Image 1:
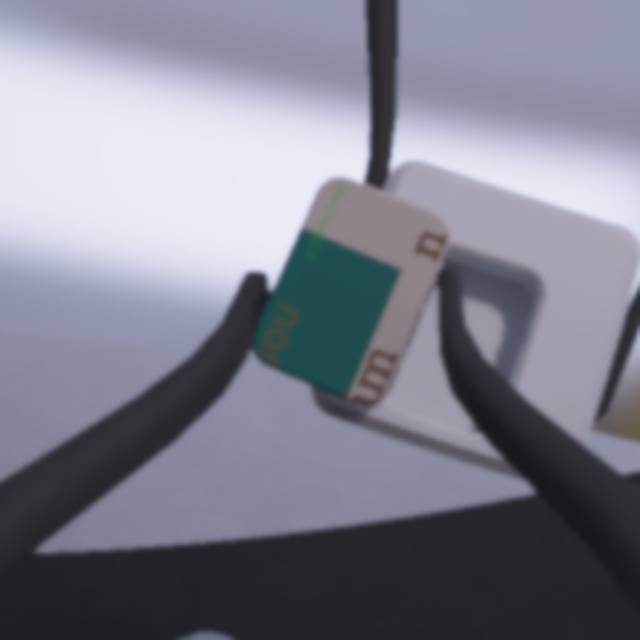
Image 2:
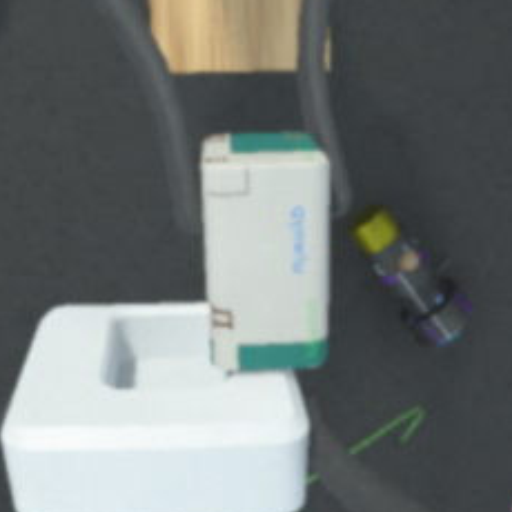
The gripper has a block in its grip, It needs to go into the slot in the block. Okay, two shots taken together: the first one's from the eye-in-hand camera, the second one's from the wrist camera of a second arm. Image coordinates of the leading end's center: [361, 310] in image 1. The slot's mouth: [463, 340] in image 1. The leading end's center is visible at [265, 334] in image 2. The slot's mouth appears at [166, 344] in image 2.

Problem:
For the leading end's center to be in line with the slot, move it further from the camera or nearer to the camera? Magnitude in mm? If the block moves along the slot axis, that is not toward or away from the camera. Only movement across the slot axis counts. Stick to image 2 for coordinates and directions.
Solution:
nearer, 2 mm
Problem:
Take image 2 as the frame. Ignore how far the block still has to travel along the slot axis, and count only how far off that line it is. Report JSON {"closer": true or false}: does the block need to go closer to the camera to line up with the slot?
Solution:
{"closer": true}
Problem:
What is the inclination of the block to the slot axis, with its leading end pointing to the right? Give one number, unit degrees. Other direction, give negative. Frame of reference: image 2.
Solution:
1
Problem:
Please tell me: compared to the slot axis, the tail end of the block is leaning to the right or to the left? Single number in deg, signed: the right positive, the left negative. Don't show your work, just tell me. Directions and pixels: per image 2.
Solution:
-1
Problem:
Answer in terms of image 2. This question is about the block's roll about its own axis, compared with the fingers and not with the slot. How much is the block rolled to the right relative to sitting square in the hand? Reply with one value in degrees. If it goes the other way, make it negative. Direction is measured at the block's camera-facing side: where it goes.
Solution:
-24
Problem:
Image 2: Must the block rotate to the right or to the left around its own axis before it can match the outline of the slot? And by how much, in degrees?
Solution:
right, 3°
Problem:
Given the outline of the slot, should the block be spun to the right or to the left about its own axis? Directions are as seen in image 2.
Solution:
right
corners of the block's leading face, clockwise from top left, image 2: [214, 307], [307, 303], [325, 367], [213, 371]
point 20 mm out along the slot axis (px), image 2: [161, 232]
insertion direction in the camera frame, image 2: [0.01, 0.95, 0.31]
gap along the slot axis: 1 mm
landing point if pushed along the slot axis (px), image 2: [265, 338]
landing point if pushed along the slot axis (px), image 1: [361, 311]
